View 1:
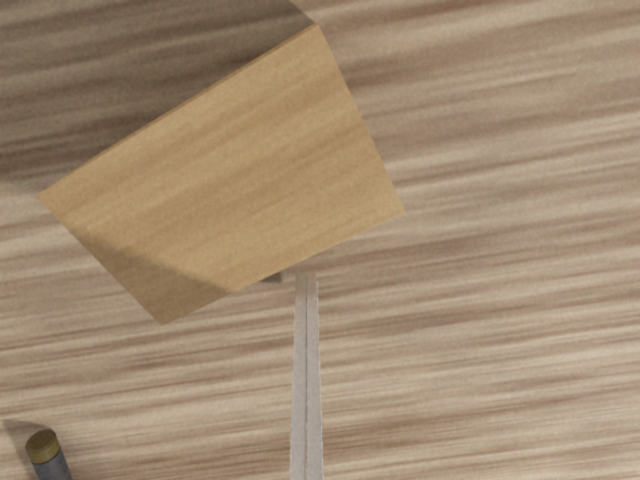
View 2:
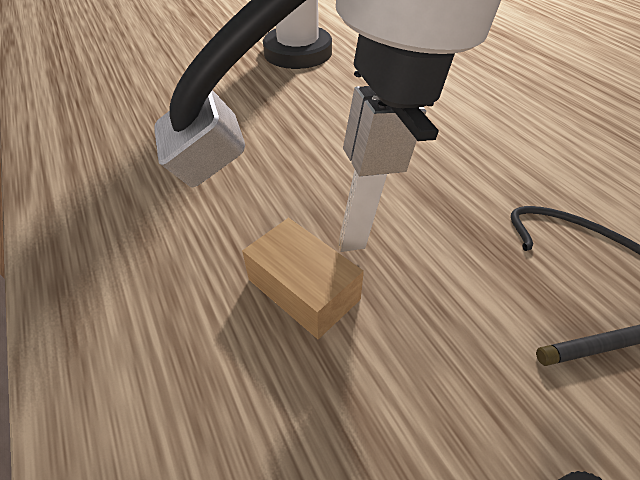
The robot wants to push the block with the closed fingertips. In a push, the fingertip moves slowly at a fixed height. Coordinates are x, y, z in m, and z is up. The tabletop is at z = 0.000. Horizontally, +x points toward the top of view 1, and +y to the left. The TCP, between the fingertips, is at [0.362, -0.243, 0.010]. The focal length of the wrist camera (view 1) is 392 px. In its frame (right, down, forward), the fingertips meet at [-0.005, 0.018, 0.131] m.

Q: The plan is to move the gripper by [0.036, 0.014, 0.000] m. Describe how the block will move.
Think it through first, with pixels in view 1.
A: The push goes from [306, 293] to [253, 194].
In view 1, it goes mostly up.
The center of mass is at [236, 178]. Projected to the push's height, it's at [239, 170].
The push's line passes through the center of mass.
Pushing up, through the center of mass, slides it with almost no turn.
Answer: It slides along with almost no turn.

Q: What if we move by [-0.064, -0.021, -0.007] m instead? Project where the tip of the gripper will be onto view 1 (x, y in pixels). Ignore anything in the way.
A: [358, 402]
